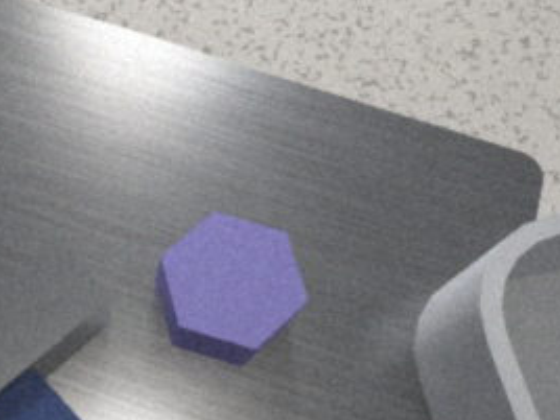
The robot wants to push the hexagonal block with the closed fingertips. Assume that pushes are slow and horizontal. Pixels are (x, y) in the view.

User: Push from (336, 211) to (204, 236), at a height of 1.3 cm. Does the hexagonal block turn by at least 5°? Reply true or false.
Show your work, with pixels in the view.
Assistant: In the view, it goes mostly left.
The center of mass is at (227, 290).
The push's line passes above the center of mass.
Pushing left, above the center of mass, turns it counterclockwise.
Answer: true
